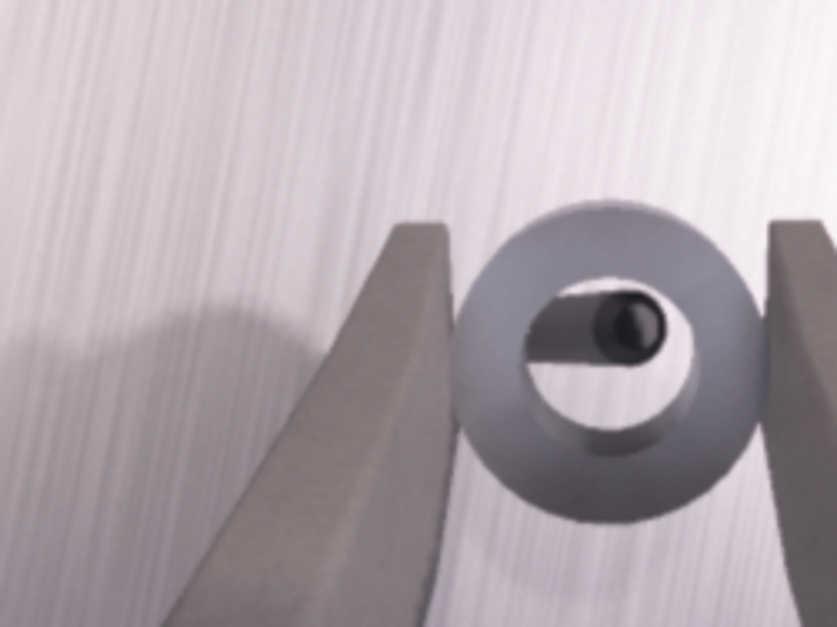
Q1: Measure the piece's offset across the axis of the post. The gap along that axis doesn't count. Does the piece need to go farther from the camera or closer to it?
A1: Farther from the camera, by 4.4 mm.
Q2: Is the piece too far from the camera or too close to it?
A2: Too close to the camera, by 4.4 mm.
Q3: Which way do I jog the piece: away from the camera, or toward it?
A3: away
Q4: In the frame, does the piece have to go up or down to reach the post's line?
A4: It has to go up in the frame.
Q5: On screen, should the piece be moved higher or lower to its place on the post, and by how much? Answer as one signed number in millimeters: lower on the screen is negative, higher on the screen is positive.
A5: +1.6 mm
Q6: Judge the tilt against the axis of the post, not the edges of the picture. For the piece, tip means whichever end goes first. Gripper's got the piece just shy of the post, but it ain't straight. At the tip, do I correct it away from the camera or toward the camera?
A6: Toward
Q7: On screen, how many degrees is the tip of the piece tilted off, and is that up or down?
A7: 7°, up
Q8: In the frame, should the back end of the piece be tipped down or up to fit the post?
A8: up
